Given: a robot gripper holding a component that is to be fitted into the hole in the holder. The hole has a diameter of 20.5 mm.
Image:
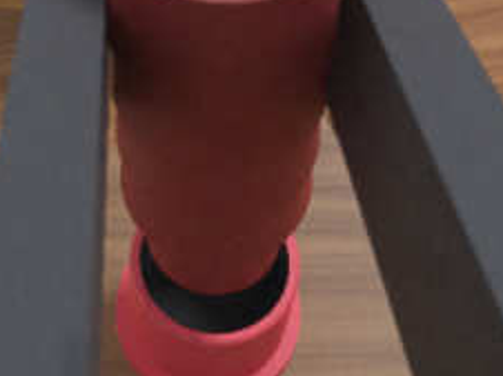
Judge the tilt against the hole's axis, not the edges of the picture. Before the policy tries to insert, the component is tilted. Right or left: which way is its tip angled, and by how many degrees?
Right, 2 degrees

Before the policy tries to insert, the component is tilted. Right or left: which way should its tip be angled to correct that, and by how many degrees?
Left, 2 degrees

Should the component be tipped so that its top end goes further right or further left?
right

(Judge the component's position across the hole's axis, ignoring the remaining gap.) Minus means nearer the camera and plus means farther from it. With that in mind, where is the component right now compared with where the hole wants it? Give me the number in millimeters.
+2 mm

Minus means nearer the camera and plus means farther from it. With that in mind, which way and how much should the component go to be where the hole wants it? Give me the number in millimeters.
-2 mm

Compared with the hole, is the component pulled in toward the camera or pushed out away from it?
Pushed out
